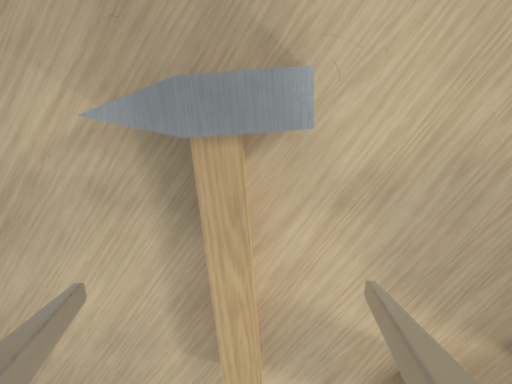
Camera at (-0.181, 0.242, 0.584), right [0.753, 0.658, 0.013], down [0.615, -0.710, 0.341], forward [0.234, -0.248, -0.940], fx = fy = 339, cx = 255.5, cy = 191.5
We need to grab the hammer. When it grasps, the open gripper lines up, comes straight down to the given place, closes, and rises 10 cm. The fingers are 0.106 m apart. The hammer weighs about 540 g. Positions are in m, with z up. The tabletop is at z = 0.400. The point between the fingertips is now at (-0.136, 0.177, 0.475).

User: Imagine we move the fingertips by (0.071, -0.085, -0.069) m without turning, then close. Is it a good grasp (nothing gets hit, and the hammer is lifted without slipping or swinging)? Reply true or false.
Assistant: false

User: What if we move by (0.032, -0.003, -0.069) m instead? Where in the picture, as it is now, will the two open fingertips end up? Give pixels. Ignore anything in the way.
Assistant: (183, 252) and (361, 250)

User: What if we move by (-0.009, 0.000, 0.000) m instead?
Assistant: (65, 277) and (349, 275)

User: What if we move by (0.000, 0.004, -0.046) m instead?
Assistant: (131, 229) and (341, 228)

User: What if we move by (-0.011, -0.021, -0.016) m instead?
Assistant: (54, 284) and (299, 282)
